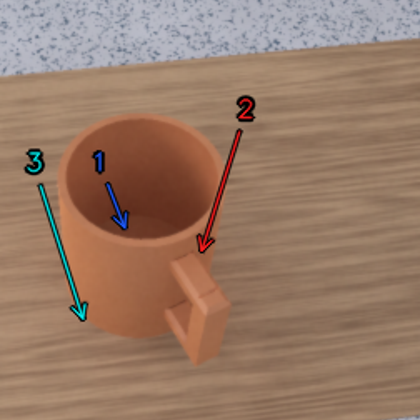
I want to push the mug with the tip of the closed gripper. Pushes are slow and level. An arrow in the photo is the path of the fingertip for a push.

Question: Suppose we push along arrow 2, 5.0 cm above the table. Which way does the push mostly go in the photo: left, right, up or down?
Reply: down

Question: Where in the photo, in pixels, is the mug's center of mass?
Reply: [145, 244]

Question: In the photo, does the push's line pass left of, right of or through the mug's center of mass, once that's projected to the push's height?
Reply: Right of it

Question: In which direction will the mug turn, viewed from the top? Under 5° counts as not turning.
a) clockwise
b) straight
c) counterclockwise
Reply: a
